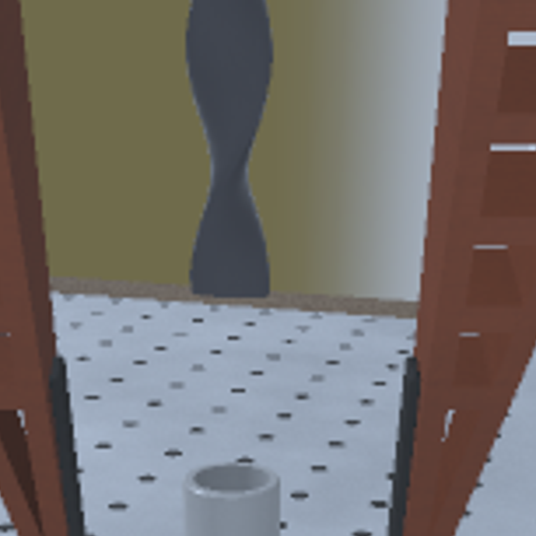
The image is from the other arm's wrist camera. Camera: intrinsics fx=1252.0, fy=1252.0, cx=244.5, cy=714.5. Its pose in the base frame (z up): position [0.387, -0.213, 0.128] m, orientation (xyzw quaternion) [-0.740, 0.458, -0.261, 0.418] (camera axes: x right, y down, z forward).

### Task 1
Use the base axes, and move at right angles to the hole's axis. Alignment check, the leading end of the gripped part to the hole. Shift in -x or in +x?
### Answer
-x
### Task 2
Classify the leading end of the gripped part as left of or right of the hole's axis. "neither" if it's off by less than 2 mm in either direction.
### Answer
neither
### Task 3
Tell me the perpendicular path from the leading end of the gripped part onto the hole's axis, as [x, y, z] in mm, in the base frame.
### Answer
[-2.6, -1.6, 0.0]
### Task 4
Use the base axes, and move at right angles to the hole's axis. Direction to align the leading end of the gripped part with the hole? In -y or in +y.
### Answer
-y
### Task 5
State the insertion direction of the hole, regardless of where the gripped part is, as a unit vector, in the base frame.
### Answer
[0.00, 0.00, -1.00]
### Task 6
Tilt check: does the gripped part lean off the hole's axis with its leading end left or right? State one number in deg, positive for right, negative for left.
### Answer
0
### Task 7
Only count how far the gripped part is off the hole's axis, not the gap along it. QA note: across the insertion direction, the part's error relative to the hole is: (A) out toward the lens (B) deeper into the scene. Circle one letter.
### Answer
B
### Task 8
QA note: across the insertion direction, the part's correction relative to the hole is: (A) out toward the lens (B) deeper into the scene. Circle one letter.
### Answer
A
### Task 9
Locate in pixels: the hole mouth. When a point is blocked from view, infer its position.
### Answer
(231, 478)
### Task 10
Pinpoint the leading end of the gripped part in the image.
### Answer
(229, 293)
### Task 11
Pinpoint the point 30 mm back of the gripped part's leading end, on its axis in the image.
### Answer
(229, 80)
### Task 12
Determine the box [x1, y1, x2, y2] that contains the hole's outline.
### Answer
[193, 464, 270, 492]
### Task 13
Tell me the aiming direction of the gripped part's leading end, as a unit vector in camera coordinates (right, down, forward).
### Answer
[0.00, 0.86, 0.51]
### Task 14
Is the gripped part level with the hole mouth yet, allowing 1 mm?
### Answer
No
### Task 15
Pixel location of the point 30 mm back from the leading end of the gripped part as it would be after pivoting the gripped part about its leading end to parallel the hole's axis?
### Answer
(229, 80)
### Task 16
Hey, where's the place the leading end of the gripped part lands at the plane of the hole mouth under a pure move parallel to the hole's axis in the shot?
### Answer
(230, 471)
